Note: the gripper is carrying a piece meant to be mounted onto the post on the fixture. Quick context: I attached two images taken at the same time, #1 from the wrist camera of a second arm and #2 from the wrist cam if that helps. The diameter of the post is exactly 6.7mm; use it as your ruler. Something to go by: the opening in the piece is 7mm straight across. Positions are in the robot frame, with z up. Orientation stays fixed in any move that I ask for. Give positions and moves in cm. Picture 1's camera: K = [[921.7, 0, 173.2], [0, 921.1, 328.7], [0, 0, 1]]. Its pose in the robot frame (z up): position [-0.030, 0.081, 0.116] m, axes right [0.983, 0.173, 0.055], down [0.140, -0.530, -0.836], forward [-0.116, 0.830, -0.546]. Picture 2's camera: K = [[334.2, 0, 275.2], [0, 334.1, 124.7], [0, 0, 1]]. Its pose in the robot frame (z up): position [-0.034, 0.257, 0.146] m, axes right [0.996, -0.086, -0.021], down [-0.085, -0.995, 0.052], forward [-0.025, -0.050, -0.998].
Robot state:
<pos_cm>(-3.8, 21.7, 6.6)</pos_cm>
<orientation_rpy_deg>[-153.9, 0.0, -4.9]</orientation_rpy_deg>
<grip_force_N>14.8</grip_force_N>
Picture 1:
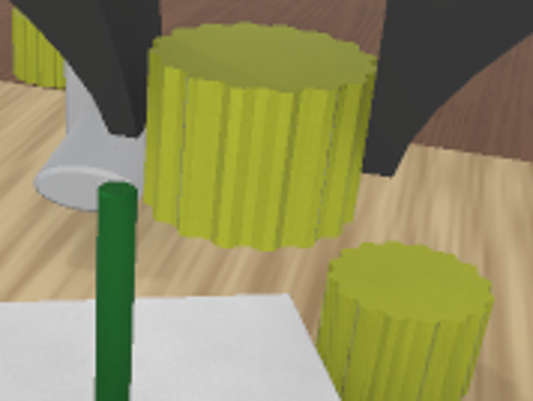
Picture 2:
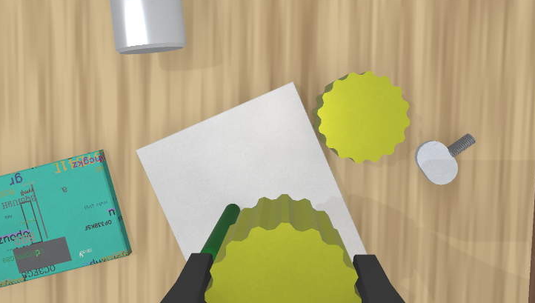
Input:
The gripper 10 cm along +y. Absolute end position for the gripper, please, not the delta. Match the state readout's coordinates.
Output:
(-3.8, 31.7, 6.6)
